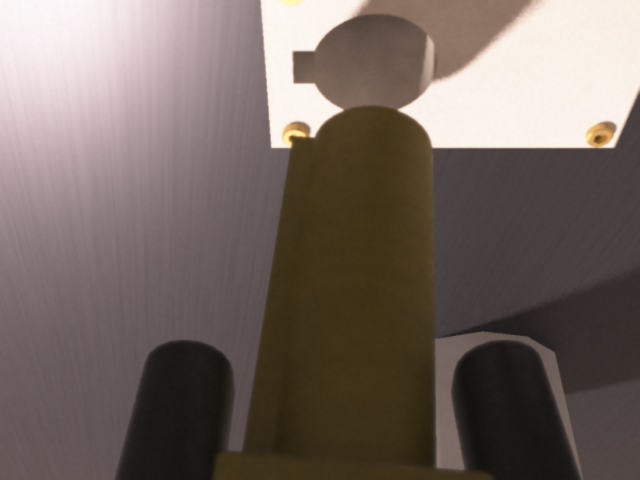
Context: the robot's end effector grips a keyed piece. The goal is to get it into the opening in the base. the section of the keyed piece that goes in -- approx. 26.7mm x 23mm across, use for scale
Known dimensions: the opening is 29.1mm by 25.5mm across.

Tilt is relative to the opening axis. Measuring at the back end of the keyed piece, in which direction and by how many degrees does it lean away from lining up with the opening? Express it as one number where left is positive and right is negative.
+4.8°
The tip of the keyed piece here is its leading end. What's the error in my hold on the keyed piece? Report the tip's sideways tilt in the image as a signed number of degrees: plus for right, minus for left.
4.8°
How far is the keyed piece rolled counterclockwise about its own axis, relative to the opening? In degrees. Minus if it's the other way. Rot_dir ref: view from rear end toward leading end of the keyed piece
0.0
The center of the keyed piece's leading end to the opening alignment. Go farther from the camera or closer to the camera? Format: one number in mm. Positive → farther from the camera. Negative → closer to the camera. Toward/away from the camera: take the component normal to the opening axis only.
-5
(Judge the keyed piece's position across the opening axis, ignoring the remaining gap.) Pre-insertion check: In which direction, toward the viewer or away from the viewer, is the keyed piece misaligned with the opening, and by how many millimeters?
Away from the viewer, 5 mm
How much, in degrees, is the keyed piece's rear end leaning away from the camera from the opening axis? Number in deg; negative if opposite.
-1.9
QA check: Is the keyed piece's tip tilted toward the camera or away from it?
The tip is tilted 1.9° away from the camera.
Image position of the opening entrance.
(373, 67)
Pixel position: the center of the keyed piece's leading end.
(371, 151)
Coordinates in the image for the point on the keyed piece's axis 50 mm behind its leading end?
(357, 385)
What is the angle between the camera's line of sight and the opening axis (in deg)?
39.4°
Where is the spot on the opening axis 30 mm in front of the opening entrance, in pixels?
(381, 177)
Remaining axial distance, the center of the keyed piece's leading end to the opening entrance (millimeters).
19 mm
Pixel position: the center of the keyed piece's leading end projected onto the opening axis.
(378, 133)
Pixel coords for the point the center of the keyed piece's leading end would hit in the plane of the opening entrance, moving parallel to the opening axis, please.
(368, 86)
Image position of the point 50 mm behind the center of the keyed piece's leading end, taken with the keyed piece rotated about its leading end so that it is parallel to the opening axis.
(386, 391)
